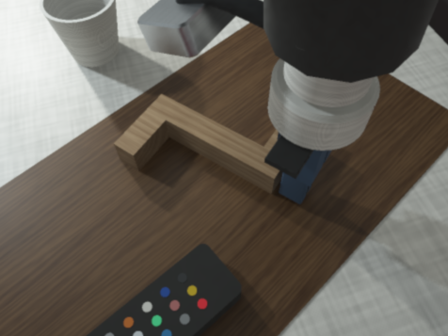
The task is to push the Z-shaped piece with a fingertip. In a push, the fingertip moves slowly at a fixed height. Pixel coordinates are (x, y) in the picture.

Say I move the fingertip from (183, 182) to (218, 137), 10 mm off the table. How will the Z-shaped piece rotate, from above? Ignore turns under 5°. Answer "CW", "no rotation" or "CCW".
no rotation
